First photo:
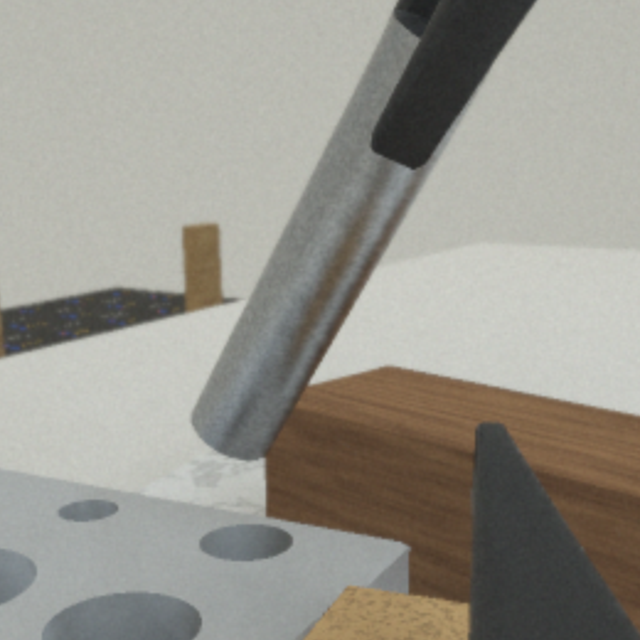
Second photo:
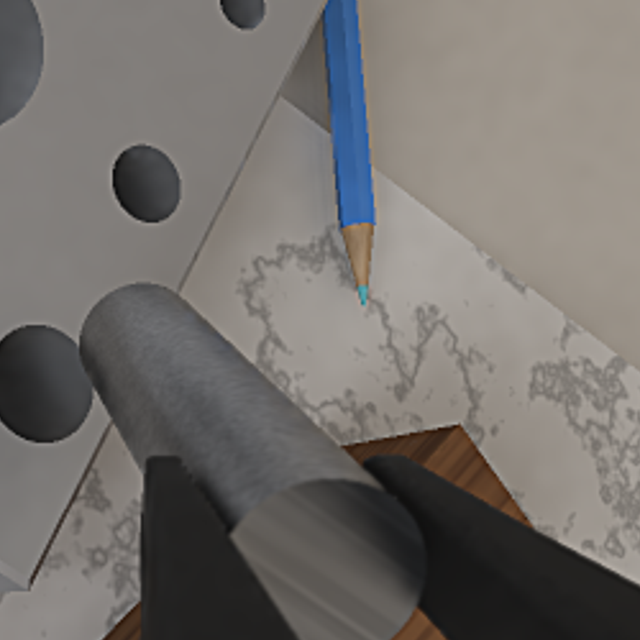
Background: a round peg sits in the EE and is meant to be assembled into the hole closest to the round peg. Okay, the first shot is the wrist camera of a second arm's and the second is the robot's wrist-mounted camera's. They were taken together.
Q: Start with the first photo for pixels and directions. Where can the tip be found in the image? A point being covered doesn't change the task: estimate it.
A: (231,430)

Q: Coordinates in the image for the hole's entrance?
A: (246,541)

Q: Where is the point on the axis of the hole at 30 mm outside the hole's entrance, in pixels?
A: (241,398)

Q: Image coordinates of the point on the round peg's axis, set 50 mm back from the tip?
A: (345,219)

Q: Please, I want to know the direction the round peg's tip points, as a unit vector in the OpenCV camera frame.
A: [-0.42, 0.72, 0.55]

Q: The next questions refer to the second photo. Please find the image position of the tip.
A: (139,343)

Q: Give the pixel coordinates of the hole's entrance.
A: (40,383)

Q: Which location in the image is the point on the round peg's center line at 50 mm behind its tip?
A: (224,452)

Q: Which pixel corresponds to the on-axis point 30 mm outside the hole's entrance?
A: (142,346)

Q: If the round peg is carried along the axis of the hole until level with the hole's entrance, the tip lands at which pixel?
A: (65,371)

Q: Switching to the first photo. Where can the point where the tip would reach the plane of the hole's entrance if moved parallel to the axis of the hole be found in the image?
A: (235,533)

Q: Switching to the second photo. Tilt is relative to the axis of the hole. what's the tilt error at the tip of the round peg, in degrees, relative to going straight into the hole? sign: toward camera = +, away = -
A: -29°

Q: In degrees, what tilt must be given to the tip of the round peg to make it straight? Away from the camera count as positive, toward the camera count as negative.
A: -29°

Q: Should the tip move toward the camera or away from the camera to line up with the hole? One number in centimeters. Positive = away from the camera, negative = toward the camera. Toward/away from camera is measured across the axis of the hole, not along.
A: -0.49

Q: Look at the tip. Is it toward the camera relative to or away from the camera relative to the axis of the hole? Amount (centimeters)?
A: away, 0.49 cm
